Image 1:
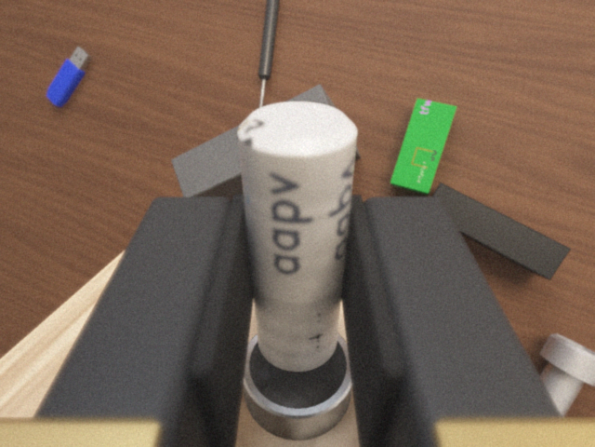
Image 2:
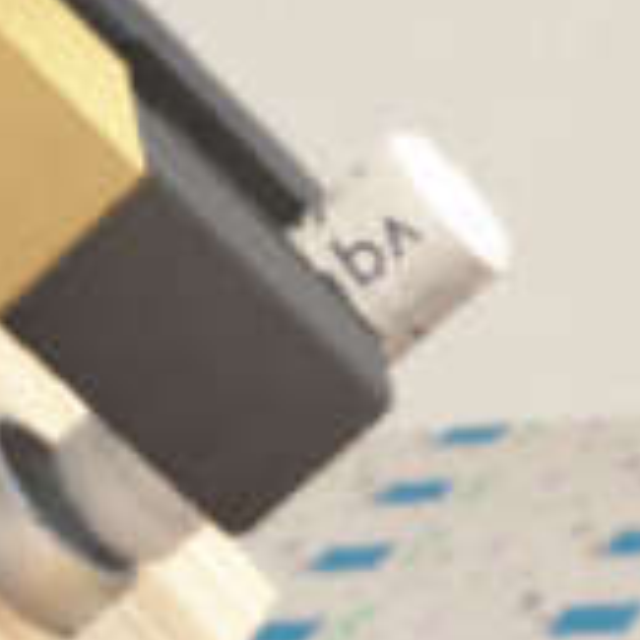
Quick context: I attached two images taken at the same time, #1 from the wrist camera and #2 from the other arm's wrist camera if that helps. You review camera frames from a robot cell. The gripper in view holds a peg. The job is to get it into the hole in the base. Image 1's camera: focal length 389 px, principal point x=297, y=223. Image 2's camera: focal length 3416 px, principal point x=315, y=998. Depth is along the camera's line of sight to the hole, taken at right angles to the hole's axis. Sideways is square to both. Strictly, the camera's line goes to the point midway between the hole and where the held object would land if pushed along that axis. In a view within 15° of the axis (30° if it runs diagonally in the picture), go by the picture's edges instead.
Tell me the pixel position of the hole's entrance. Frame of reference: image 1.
x=297, y=361
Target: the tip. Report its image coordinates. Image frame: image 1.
x=297, y=340
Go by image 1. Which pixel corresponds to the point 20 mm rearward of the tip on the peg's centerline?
x=297, y=265
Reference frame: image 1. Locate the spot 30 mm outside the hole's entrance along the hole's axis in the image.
x=299, y=240
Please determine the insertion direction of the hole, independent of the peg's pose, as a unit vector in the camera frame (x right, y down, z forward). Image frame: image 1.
[-0.01, 0.80, 0.60]
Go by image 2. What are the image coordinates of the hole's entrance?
x=63, y=495
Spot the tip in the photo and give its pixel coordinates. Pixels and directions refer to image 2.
x=100, y=509
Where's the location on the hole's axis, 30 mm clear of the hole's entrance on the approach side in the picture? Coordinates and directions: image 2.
x=294, y=287
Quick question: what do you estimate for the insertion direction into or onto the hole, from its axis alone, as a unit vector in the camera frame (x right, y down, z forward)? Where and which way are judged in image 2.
[-0.74, 0.59, 0.33]
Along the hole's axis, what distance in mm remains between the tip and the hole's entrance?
1.4 mm
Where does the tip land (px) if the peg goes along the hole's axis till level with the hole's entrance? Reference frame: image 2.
x=90, y=519
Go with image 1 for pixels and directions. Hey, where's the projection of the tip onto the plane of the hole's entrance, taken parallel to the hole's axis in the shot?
x=297, y=345
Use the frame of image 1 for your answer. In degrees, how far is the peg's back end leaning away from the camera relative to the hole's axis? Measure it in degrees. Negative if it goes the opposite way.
1
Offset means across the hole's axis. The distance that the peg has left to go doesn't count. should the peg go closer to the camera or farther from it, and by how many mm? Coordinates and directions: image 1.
closer to the camera, 3.7 mm
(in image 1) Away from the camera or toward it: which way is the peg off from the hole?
away
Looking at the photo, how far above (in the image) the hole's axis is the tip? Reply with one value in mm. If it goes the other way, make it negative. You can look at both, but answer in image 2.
-3.3
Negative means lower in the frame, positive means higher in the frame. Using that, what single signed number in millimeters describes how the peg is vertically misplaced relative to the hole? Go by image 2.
-3.3 mm
